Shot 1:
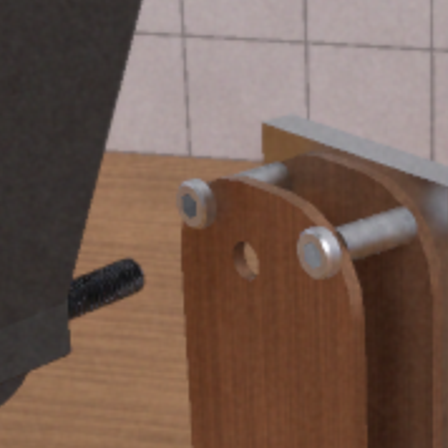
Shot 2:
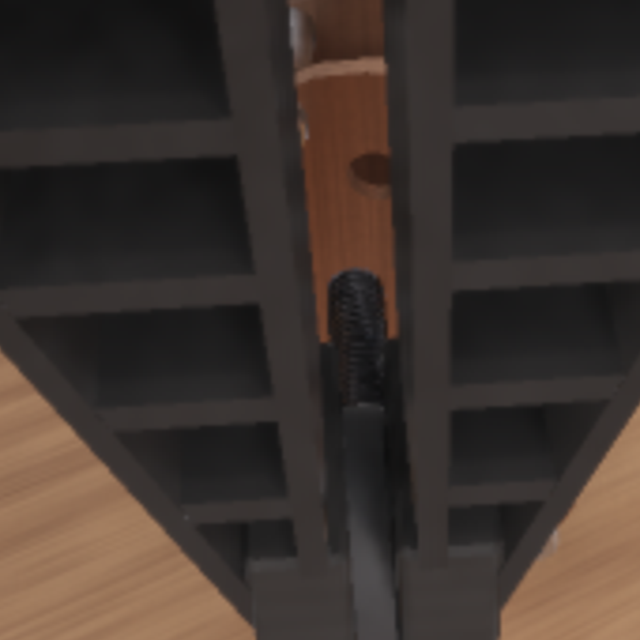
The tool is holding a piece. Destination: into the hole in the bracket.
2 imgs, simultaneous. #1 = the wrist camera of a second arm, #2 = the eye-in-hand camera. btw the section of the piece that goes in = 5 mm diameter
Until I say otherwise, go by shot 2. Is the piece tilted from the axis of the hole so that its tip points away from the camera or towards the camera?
Away

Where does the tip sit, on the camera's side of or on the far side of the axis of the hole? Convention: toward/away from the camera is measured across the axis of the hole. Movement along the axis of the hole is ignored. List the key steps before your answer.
Shot 2: tip at [355, 288], hole at [376, 176]
Shot 1: tip at [132, 274], hole at [245, 260]
Let g be the gap along the axis, d the offset away from shot 2's camera, and s the offset to the right in shot 2
s ≈ -0.4 mm
In shot 2 it looks 9.5 mm out along the axis: 0.63 g + 0.78 d = 9.5
In shot 1 it looks -2.9 mm across the axis (down is positive): 0.81 d + 0.58 s = -2.9
Solving: g = 19.2 mm, d = -3.3 mm
Final answer: Camera's side

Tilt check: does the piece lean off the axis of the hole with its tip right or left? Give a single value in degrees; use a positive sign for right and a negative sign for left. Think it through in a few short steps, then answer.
Tip at [355, 288]
30 mm back along its center line: [374, 569]
If it were straight, that would be at [311, 571]
The difference has a component of 61.3 px right
At about 13.87 px/mm, that's 61.3 / 13.87 = 4.4 mm
Its back end leans asin(4.4 / 30) = 8° that way, so its tip points left
Final answer: -8
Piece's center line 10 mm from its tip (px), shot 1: [76, 297]
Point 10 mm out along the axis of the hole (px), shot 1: [188, 279]
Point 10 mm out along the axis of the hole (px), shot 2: [365, 246]
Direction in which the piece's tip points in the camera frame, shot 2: [-0.09, -0.76, 0.64]
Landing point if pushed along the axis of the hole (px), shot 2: [376, 148]
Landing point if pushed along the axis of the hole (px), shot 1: [245, 238]
